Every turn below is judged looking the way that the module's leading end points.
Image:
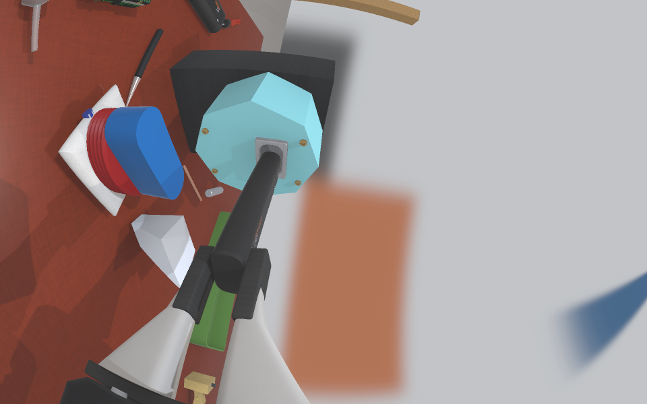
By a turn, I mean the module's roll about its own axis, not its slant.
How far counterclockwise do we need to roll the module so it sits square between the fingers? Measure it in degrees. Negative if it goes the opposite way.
13.8

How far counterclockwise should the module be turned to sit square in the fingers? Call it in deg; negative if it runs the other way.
13.8
